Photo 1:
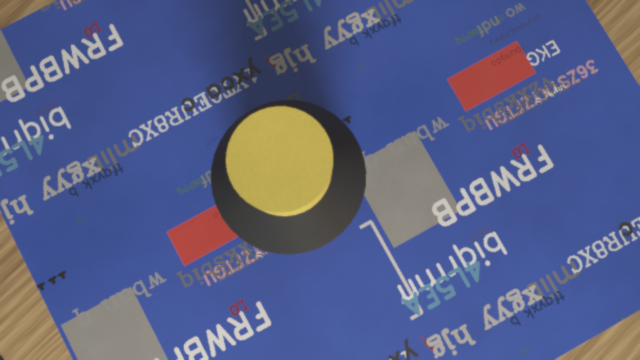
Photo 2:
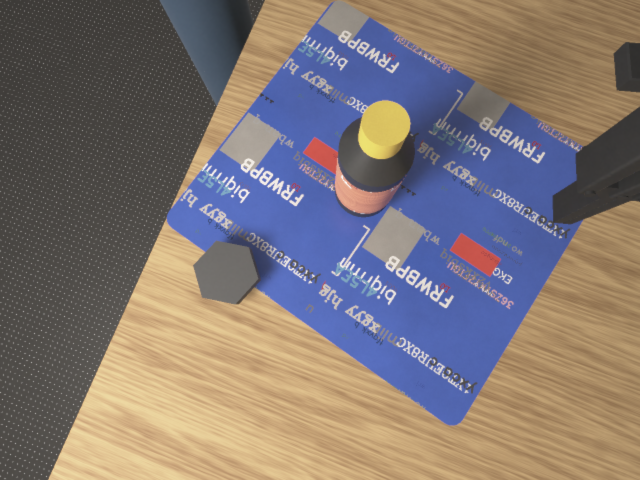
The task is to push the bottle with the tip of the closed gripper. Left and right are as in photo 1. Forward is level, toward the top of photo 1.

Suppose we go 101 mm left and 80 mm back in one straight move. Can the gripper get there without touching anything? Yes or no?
No
